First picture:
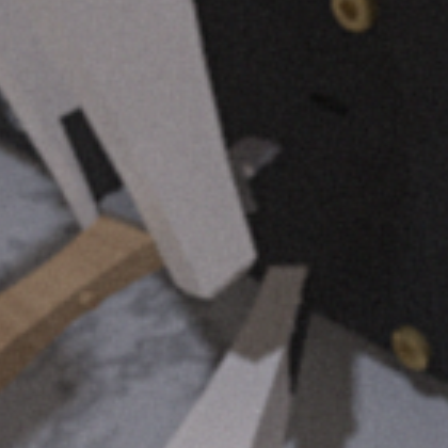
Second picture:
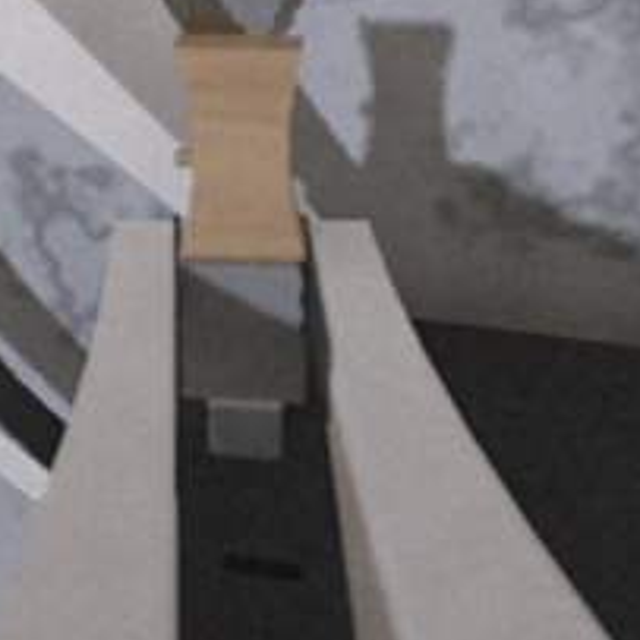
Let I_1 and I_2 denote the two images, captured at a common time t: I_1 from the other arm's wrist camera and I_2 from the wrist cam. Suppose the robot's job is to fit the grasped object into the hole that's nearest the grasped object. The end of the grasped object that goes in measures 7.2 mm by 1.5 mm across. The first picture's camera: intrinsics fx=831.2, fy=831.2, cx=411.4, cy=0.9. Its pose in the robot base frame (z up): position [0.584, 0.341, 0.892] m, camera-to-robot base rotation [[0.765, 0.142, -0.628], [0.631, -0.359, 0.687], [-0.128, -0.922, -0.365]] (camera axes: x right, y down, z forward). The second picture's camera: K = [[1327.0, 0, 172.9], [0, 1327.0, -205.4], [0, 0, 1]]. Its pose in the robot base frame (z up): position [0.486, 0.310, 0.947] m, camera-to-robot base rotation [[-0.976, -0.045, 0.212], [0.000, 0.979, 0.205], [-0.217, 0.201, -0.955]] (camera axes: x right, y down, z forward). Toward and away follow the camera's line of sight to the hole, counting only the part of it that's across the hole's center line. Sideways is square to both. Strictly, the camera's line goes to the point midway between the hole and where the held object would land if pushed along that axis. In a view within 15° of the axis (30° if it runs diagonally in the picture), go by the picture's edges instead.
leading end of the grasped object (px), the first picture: (264, 144)
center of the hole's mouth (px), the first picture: (329, 104)
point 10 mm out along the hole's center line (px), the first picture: (278, 136)
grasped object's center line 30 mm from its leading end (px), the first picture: (63, 289)
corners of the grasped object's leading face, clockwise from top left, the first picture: (245, 135), (280, 143), (283, 153), (248, 145)
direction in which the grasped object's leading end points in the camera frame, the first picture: [0.60, -0.40, 0.69]
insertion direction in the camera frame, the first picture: [0.63, -0.36, 0.69]
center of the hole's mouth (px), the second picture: (261, 567)
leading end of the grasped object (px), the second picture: (246, 452)
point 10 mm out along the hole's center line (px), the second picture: (262, 478)
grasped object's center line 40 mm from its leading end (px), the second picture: (239, 52)
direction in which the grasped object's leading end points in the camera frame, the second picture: [0.03, 0.99, 0.16]
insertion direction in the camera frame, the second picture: [0.00, 0.98, 0.21]
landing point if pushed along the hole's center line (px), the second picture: (245, 574)
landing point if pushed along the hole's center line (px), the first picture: (335, 99)
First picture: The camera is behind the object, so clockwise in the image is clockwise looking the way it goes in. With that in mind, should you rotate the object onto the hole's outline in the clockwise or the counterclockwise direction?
Rotate it in the clockwise direction.
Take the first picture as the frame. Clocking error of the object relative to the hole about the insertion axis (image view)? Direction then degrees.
CCW 5 deg
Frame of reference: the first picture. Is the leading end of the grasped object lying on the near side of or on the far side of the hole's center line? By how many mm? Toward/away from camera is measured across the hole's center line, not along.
near side, 1.8 mm
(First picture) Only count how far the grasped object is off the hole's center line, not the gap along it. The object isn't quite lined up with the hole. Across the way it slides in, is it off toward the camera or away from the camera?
toward
